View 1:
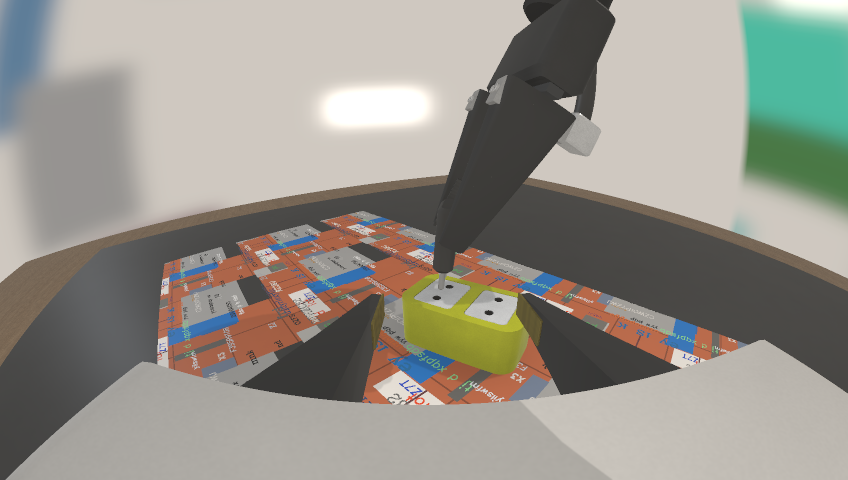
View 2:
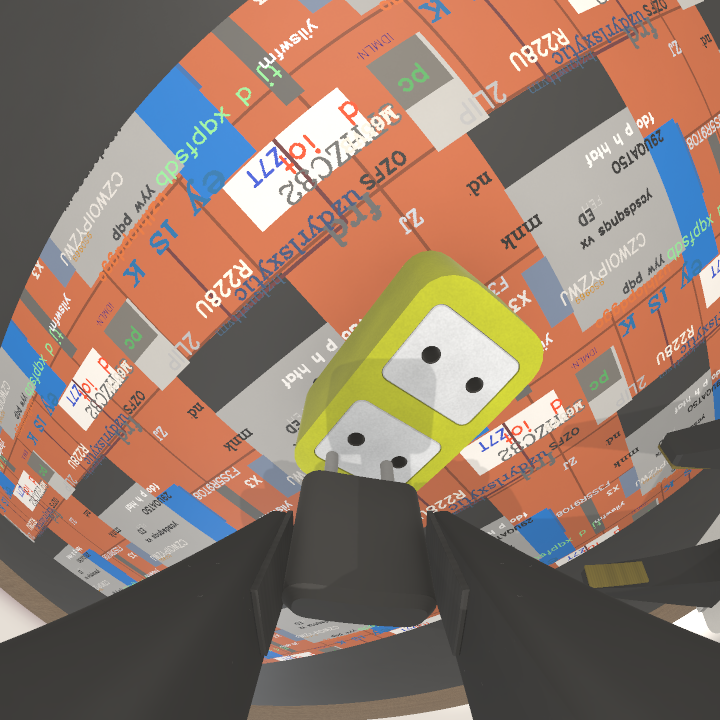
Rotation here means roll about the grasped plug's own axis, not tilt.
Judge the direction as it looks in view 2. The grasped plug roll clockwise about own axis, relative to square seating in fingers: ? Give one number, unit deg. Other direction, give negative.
11.9

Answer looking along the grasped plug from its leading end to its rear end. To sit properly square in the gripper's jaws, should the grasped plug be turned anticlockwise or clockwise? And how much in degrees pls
11.9 deg clockwise

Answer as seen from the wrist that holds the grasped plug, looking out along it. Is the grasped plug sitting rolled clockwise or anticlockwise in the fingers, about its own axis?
Clockwise

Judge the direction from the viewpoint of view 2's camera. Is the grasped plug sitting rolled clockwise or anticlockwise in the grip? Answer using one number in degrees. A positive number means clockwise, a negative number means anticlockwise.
11.9
